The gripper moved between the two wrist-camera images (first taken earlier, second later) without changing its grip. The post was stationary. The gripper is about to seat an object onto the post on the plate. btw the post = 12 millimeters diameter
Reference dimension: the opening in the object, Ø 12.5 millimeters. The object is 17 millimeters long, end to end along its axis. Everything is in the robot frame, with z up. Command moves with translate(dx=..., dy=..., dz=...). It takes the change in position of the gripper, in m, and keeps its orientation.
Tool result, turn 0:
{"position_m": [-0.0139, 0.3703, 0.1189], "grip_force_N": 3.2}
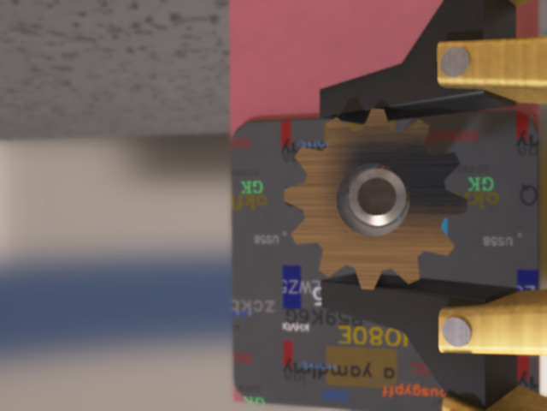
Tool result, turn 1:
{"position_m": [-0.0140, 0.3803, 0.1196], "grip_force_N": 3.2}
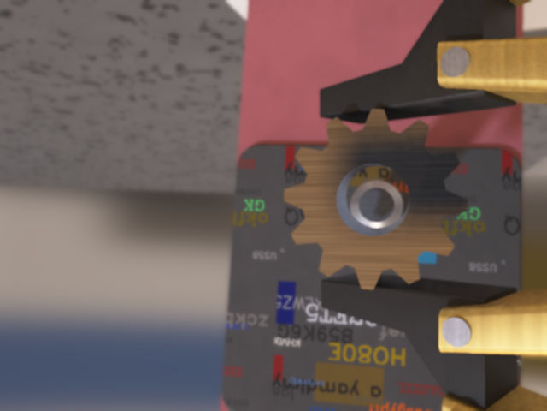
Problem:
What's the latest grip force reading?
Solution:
3.2 N
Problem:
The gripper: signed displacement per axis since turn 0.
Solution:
[-0.0001, 0.0100, 0.0007]
